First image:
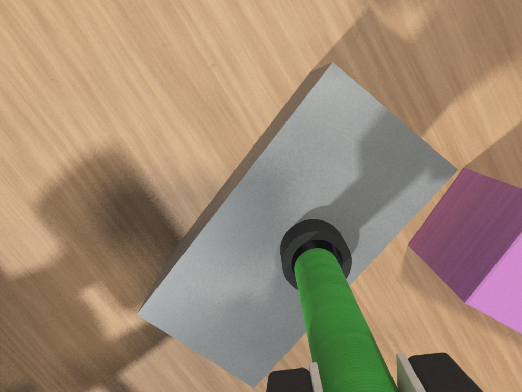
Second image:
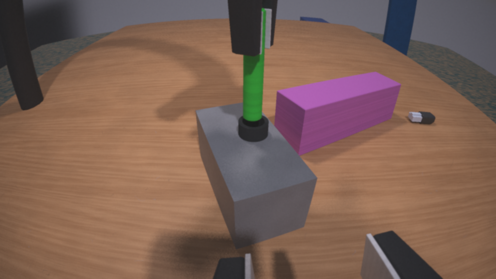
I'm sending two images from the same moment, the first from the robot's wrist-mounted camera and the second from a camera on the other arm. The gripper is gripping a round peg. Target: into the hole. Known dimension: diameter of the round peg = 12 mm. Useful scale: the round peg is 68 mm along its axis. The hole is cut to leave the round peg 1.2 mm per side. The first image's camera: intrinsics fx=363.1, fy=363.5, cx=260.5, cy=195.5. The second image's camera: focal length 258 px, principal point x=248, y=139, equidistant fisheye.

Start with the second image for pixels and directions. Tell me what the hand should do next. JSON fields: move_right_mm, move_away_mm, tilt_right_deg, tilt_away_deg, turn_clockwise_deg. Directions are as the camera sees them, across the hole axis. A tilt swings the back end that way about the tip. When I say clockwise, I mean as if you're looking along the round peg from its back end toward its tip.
{"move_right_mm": 0.8, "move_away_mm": 0.4, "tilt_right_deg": 0, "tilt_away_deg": 0, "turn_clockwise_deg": 0}
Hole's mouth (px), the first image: x=316, y=263
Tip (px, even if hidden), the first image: x=315, y=266
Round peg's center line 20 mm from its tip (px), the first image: x=329, y=308
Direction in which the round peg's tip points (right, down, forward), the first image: [-0.01, -0.27, 0.96]
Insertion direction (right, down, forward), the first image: [0.00, -0.27, 0.96]
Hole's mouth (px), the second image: x=253, y=121
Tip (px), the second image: x=252, y=117
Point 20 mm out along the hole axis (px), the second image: x=254, y=92
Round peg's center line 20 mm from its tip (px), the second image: x=253, y=88
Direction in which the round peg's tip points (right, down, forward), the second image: [-0.01, 0.82, 0.57]
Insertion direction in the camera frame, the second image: [-0.01, 0.82, 0.58]
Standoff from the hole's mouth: 3 mm
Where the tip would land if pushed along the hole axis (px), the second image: x=252, y=121
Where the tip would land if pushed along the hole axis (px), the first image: x=314, y=262
